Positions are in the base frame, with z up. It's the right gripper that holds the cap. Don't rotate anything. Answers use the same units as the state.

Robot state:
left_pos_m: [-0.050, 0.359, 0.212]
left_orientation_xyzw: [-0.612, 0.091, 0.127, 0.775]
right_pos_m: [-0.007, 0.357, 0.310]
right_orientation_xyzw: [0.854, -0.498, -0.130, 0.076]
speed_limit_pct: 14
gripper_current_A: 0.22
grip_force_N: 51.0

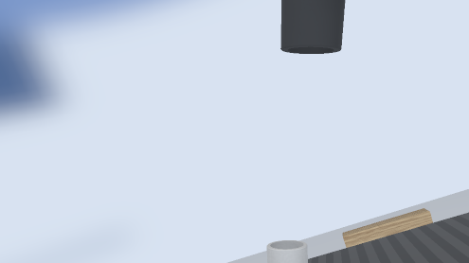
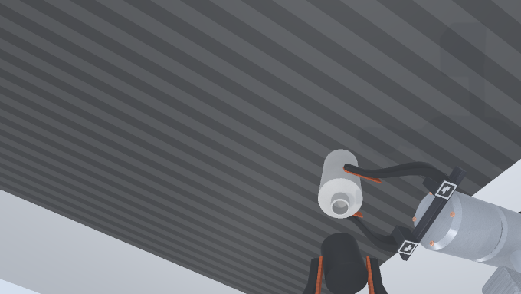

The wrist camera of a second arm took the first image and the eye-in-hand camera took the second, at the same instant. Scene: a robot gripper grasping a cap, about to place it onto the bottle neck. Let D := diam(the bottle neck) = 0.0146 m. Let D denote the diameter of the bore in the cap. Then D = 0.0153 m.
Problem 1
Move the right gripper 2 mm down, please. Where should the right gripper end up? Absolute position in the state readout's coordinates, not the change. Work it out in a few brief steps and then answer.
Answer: Now at [-0.007, 0.357, 0.310]
Move by [0.000, 0.000, -0.002]
x: -0.007 + 0.000 = -0.007
y: 0.357 + 0.000 = 0.357
z: 0.310 - 0.002 = 0.308
So: [-0.007, 0.357, 0.308]
